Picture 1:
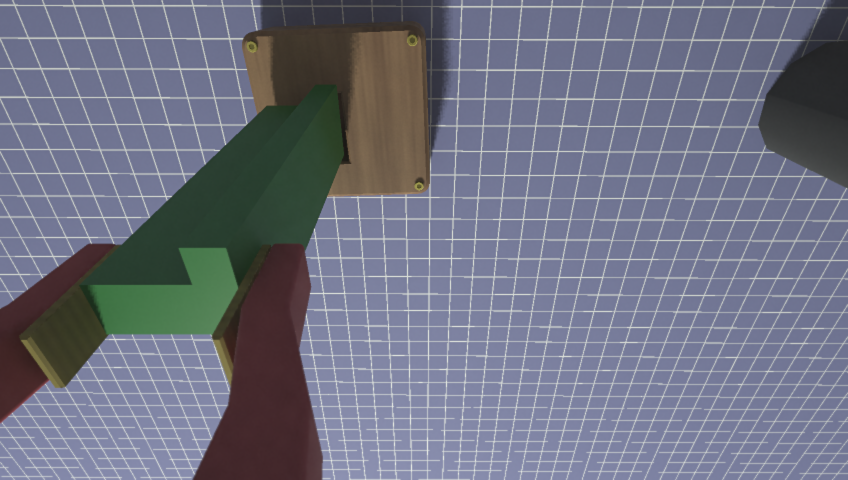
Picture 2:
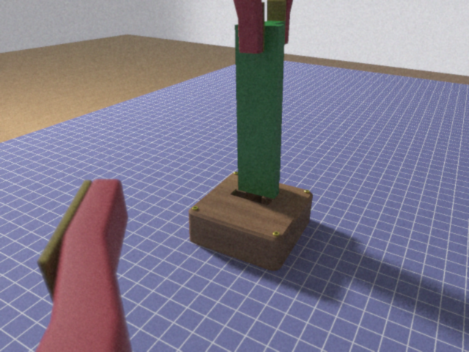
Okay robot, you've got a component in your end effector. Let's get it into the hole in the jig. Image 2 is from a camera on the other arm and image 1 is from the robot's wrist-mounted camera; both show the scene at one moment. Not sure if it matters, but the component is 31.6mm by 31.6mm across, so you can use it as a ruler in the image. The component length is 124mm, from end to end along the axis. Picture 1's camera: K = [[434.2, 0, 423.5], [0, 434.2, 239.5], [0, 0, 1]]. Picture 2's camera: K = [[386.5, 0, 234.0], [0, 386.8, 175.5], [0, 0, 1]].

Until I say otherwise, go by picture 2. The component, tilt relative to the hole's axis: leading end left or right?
right
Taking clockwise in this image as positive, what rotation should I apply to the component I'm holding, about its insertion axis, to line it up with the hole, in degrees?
-2.1°
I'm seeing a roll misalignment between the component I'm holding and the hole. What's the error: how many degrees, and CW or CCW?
2.1° CW
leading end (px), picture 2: (264,185)
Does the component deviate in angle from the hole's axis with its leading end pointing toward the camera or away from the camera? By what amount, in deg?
toward, 0.9 deg
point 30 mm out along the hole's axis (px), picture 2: (259,157)
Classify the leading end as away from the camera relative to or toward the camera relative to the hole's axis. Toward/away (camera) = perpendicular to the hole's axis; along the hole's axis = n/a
toward
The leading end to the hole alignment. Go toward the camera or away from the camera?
away
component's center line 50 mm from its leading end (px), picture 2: (265,127)
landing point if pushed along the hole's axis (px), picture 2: (264,192)
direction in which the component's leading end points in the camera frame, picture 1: [0.00, -0.55, 0.84]
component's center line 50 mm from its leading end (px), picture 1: (272,166)
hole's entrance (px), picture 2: (257,190)
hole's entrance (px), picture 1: (310,130)
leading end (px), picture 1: (305,121)
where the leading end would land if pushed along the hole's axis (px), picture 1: (308,117)
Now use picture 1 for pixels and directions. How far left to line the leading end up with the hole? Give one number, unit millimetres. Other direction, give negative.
-0.3
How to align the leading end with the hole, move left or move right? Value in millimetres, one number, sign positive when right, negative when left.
0.3
